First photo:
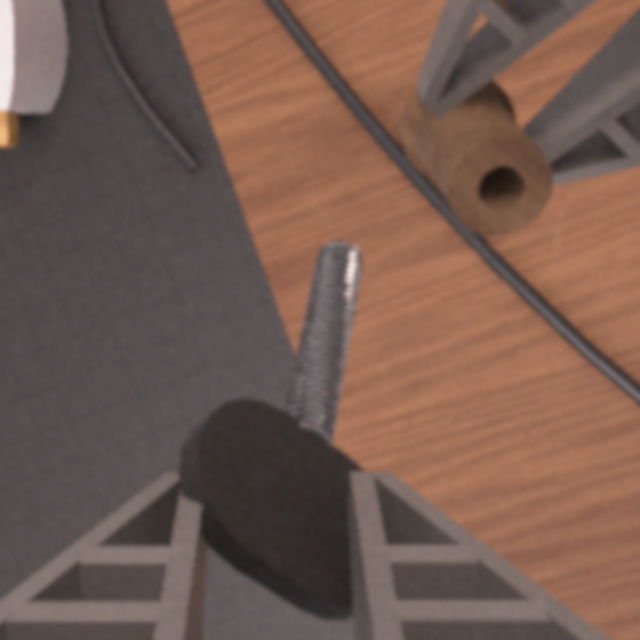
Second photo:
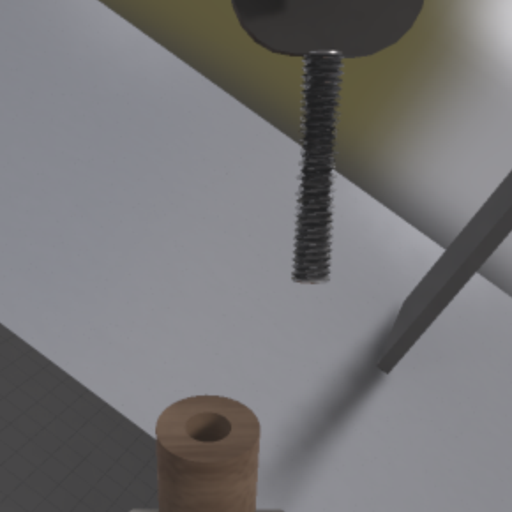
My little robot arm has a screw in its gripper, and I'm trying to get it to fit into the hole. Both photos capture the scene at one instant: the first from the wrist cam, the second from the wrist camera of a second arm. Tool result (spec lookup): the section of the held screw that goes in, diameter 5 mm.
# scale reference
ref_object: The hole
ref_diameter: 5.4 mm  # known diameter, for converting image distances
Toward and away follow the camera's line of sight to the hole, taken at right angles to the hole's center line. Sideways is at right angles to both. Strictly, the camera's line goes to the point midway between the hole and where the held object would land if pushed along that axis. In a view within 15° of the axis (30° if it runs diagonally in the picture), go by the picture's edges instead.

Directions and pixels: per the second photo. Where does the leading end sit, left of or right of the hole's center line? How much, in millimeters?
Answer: 11 mm right
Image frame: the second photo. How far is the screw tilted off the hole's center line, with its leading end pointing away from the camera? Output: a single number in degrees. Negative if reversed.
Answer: -21
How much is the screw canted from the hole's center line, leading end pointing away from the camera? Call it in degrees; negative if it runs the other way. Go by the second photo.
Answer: -21
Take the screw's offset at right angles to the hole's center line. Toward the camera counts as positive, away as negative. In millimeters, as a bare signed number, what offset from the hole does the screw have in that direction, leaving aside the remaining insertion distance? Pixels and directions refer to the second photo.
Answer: -17
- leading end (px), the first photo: [340, 257]
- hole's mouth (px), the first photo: [501, 187]
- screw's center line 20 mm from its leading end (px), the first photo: [314, 393]
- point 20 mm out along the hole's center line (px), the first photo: [554, 262]
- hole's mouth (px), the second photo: [208, 427]
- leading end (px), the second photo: [310, 280]
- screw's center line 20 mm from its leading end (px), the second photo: [320, 110]
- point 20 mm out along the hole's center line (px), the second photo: [209, 273]
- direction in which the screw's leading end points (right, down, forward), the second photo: [-0.02, 0.96, 0.27]
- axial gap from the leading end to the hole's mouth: 10 mm
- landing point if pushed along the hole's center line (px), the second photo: [303, 350]
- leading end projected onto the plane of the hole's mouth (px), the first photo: [327, 219]
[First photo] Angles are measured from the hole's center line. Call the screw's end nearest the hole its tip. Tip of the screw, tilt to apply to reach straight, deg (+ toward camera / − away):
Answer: -6°
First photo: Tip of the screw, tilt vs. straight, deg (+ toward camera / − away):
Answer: 6°
